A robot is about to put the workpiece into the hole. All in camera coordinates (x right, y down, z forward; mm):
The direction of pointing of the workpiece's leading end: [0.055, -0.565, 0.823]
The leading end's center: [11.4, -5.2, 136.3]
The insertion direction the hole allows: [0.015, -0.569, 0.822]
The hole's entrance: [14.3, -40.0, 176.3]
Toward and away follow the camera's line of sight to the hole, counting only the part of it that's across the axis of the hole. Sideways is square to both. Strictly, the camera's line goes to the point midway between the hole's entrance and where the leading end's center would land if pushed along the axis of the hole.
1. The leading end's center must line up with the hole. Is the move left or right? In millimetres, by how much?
Right, 3.0 mm
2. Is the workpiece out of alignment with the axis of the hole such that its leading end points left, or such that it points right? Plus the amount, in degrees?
Right, 2.2°
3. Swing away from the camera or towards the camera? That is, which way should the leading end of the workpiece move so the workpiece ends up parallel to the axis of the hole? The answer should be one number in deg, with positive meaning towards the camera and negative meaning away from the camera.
0.6
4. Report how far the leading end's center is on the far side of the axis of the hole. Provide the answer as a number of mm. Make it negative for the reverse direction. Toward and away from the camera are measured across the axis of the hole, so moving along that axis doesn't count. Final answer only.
5.4
